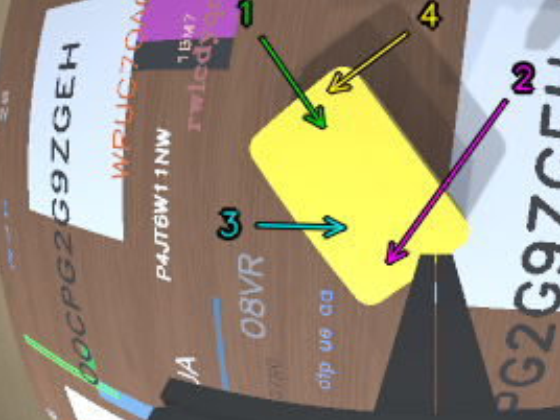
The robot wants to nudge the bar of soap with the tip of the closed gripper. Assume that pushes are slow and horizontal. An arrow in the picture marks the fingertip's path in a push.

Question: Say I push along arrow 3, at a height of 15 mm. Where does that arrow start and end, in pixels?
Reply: From [257, 225] to [342, 227]

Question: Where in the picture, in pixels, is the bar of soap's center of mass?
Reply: [360, 185]

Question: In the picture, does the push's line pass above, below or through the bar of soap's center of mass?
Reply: Below it

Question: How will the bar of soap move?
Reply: It slides, and turns counterclockwise by about 20° (seen from above).
